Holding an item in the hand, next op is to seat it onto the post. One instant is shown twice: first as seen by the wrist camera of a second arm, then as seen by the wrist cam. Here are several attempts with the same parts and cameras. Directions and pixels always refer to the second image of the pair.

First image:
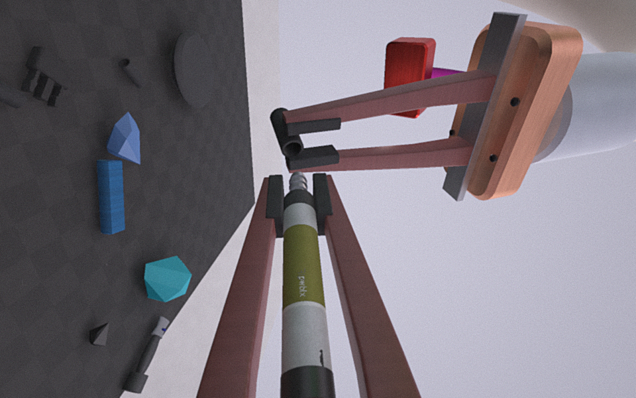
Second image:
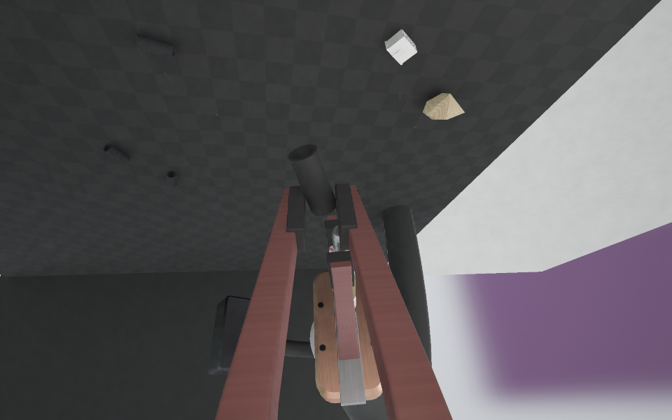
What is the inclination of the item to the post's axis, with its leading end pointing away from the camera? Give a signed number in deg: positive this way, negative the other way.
-14
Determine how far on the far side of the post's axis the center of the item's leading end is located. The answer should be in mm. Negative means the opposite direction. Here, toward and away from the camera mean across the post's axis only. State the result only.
2.1
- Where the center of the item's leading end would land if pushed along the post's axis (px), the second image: (327, 228)

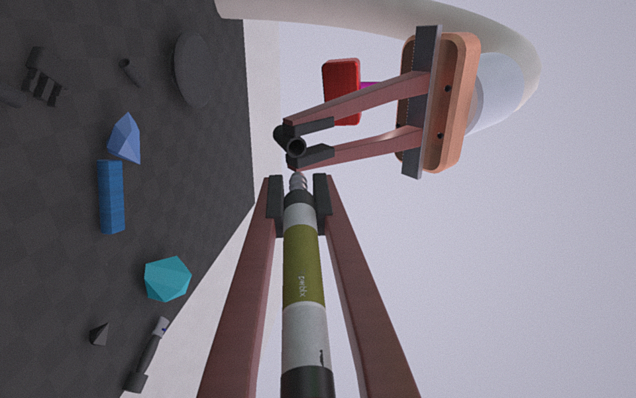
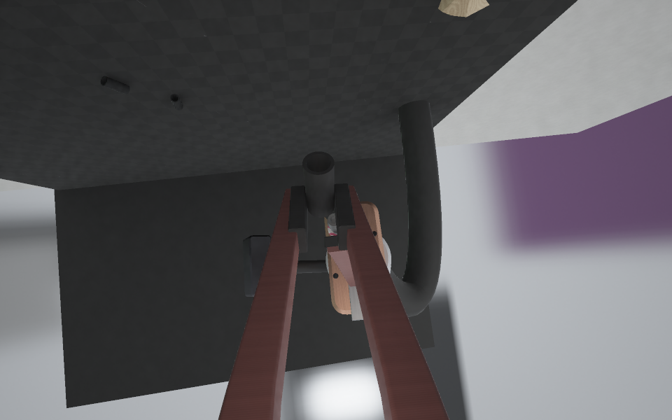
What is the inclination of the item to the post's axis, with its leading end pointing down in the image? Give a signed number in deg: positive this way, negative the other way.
19
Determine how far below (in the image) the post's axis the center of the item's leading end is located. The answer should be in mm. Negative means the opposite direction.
0.3
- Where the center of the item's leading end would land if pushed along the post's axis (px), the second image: (330, 220)

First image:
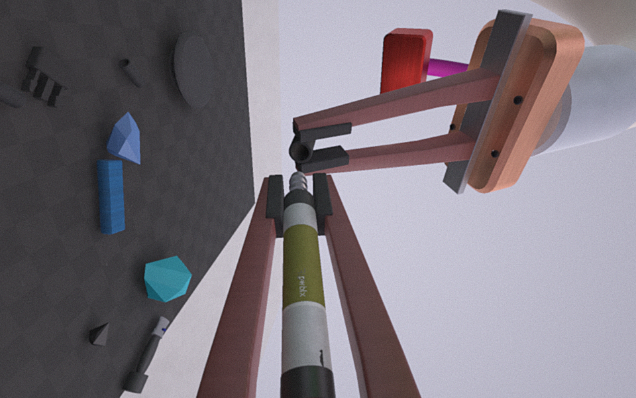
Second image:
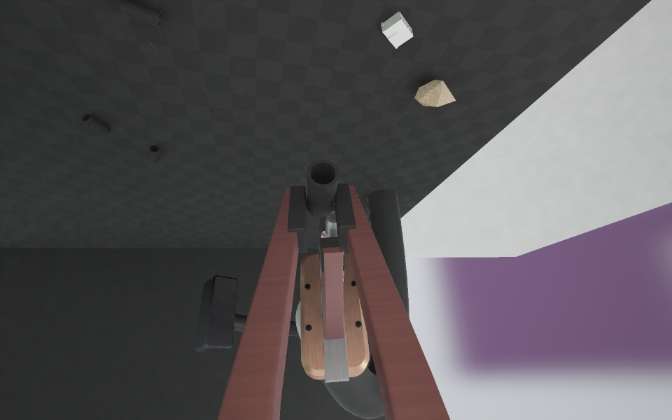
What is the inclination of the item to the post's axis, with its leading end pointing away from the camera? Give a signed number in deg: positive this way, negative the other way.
11
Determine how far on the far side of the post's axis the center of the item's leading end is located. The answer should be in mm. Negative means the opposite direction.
-1.9
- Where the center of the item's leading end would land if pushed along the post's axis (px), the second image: (320, 220)
